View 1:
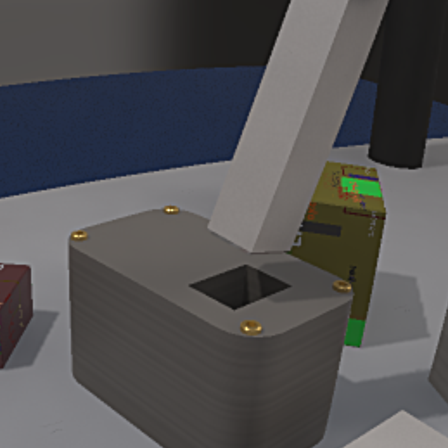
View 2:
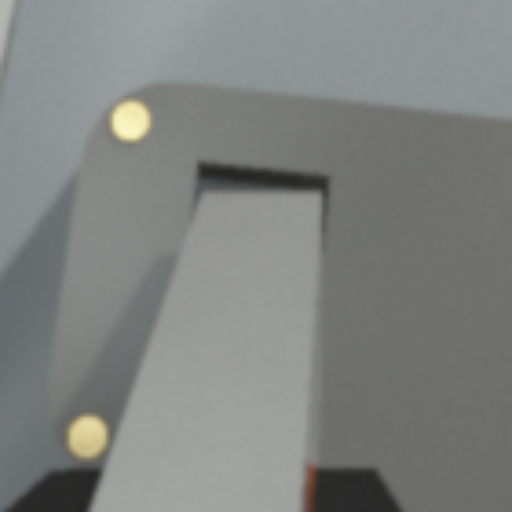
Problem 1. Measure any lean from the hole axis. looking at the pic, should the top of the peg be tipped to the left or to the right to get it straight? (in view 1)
left

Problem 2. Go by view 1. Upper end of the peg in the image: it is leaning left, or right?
right

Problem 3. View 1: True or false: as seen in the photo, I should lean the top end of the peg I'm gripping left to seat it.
True

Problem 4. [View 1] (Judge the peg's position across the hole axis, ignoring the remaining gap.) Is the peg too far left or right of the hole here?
right

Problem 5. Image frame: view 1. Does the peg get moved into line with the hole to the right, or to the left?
left

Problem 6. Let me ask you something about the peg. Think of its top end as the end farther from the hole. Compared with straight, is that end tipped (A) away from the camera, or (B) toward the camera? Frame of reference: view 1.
A

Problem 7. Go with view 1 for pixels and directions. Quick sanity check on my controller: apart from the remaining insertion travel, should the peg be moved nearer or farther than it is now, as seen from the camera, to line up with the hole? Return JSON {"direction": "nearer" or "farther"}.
{"direction": "nearer"}
